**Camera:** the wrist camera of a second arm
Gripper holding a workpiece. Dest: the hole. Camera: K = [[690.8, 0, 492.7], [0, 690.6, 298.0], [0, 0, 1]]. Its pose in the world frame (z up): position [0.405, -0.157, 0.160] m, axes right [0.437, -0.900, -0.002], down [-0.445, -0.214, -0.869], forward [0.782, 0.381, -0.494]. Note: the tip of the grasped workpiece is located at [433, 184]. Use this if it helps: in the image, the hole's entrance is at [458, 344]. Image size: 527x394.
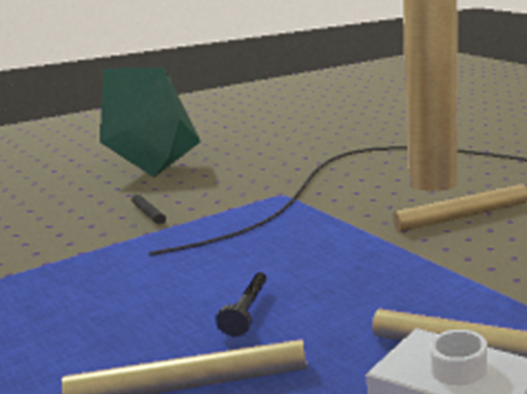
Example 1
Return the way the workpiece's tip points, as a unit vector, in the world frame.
[-0.10, -0.03, -0.99]

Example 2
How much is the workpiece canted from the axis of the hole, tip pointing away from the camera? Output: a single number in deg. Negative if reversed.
-6

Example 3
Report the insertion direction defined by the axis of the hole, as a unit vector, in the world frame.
[0.00, 0.00, -1.00]

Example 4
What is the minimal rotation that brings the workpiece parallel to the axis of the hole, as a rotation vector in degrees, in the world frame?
[2, -6, 0]

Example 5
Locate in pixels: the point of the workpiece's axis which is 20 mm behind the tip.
[431, 99]

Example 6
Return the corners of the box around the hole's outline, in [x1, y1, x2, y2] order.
[435, 331, 481, 357]

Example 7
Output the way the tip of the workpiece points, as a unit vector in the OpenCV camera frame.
[-0.02, 0.92, 0.40]

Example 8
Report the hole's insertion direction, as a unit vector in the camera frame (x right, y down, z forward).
[0.00, 0.87, 0.49]

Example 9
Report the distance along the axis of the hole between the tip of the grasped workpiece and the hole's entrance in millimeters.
47.1 mm

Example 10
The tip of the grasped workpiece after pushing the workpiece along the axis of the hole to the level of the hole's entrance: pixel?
[440, 347]
